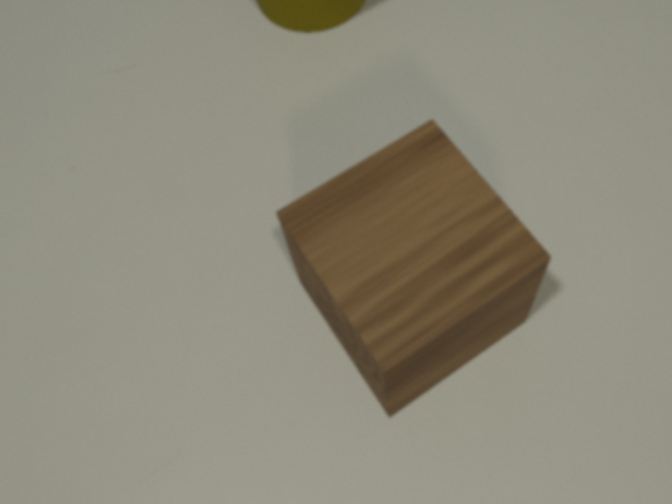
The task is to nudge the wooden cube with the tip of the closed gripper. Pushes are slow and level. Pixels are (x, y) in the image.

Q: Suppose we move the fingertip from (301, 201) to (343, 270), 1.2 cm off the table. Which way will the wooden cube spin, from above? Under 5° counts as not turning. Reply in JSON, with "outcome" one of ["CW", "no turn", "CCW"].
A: {"outcome": "CCW"}
